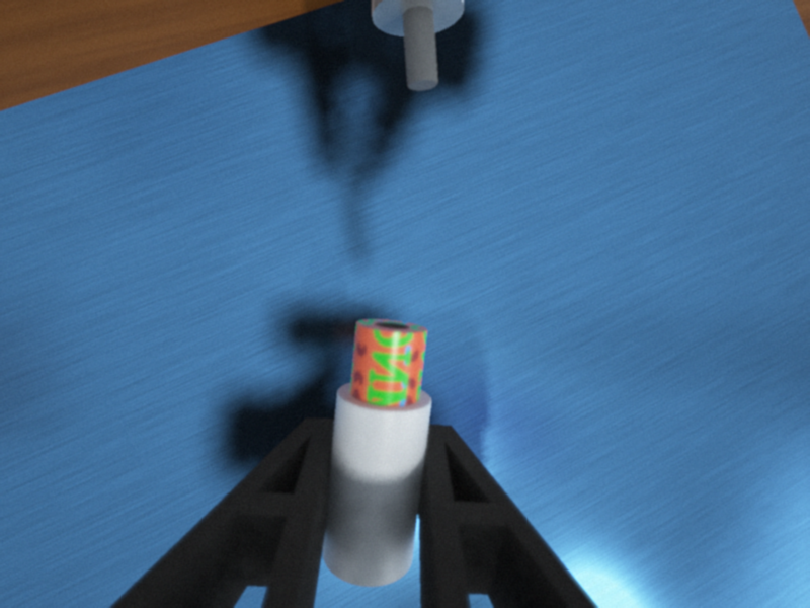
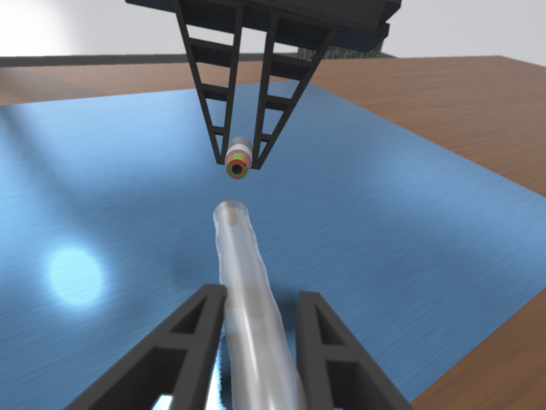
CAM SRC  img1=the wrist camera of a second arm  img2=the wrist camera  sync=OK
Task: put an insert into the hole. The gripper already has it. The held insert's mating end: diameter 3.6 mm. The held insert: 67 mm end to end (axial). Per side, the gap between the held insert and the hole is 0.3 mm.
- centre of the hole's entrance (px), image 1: (392, 325)
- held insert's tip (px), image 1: (422, 85)
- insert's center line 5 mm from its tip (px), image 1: (419, 40)
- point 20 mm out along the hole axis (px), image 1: (409, 157)
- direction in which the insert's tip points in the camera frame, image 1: [0.08, 0.99, 0.13]
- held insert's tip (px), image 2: (228, 203)
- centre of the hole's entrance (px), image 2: (236, 169)
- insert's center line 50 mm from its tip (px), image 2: (255, 334)
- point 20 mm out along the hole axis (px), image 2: (233, 189)
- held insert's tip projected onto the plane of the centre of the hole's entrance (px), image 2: (235, 172)
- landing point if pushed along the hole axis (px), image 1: (397, 324)

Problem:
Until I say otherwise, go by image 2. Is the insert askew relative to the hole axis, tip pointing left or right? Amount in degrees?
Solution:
left, 11°

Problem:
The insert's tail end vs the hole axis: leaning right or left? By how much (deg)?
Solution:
right, 11°

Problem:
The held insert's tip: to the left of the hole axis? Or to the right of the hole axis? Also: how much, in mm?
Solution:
left, 0.6 mm

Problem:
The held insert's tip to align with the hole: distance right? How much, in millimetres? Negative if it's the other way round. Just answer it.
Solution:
0.6

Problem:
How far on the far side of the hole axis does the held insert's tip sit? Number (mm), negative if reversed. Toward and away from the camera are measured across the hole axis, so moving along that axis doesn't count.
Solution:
1.3
